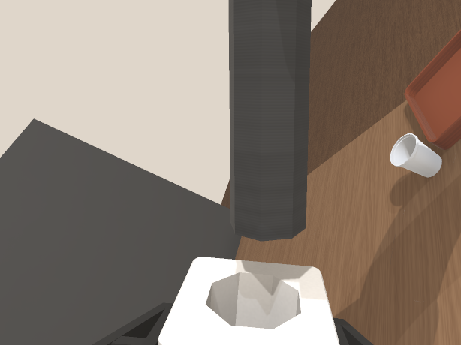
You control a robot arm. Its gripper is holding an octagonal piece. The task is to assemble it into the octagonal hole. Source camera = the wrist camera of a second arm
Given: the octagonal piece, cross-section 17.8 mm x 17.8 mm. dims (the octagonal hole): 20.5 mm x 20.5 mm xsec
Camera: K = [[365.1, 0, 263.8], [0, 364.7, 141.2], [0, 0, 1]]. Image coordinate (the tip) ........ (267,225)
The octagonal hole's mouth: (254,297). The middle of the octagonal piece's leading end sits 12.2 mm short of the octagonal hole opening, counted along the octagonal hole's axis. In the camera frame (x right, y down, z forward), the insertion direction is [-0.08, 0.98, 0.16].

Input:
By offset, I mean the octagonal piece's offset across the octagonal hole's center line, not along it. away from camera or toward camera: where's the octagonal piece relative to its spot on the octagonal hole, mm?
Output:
away from camera, 12.3 mm
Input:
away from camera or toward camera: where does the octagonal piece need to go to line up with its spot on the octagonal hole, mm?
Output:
toward camera, 12.3 mm
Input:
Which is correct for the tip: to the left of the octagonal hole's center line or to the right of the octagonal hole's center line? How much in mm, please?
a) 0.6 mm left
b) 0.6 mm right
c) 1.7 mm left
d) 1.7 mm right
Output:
d
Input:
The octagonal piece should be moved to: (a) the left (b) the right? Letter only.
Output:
a
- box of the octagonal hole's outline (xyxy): [206, 272, 300, 328]
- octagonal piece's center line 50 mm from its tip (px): (269,19)
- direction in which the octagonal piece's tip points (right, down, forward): [-0.01, 0.99, 0.16]
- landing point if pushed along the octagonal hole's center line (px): (263,270)
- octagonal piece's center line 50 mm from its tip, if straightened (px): (286,19)
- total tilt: 4.5°
